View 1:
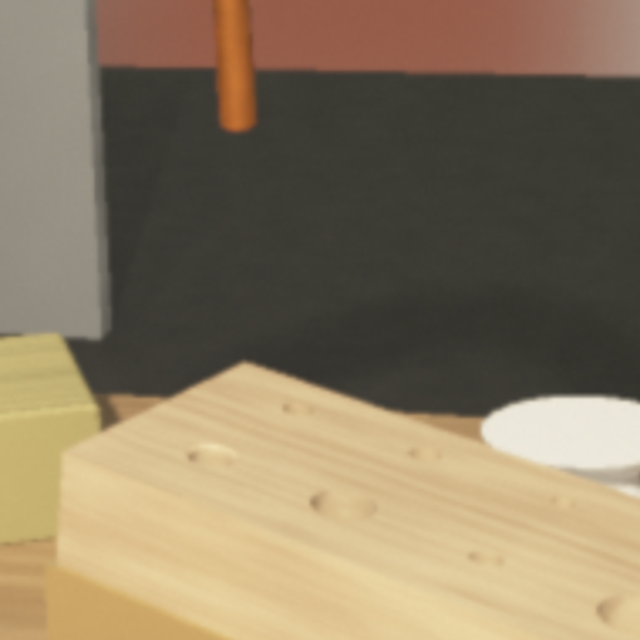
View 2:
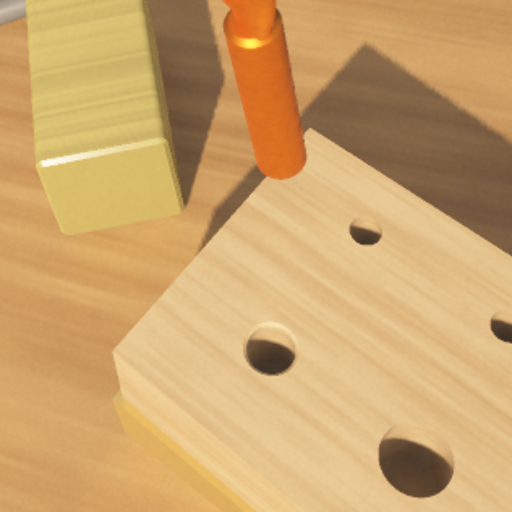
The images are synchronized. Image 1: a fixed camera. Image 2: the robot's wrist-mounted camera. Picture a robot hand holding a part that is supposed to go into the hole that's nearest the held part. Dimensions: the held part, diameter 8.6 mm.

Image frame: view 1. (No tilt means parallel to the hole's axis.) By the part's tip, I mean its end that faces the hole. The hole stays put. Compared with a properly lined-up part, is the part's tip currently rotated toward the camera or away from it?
The tip is rotated 2° away from the camera.

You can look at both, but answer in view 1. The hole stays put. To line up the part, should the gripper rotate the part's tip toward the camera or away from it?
Rotate the tip 2° toward the camera.

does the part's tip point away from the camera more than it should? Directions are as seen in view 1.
yes

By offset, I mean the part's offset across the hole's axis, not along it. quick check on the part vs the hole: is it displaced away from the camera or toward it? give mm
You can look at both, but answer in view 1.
toward the camera, 0.8 mm

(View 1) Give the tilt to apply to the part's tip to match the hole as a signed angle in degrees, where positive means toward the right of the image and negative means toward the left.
-8°

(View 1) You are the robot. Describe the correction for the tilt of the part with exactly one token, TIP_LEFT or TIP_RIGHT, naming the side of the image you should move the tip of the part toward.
TIP_LEFT
